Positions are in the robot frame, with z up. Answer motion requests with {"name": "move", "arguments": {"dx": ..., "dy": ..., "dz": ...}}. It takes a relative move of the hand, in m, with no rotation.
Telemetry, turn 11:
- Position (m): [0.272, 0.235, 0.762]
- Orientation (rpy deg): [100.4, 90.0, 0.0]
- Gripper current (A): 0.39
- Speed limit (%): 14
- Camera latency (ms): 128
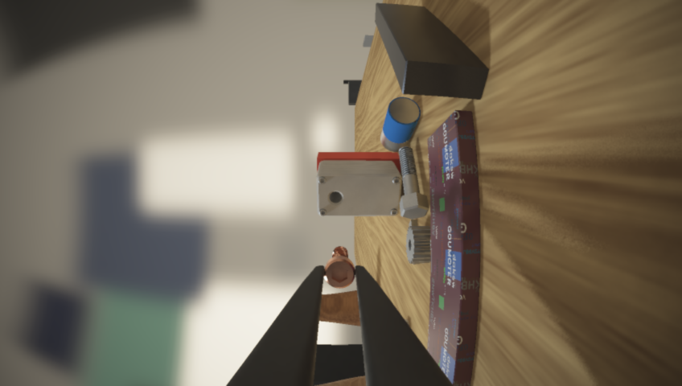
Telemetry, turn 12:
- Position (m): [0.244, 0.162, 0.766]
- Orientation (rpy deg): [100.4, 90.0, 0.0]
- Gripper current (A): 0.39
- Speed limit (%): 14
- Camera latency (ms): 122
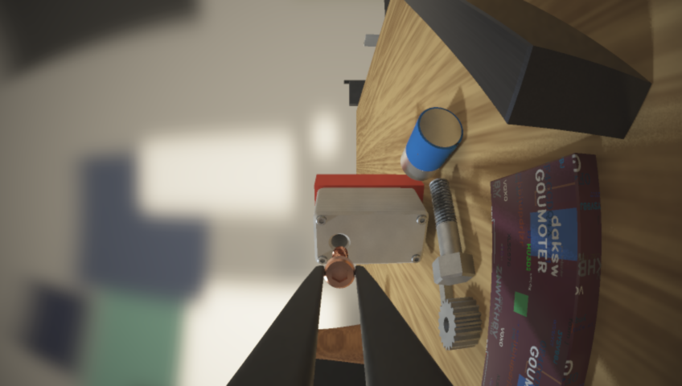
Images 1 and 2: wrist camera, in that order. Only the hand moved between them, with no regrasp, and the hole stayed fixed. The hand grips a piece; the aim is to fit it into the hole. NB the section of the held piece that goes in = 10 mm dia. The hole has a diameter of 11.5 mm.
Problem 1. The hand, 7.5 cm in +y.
{"name": "move", "arguments": {"dx": 0.000, "dy": 0.075, "dz": 0.000}}
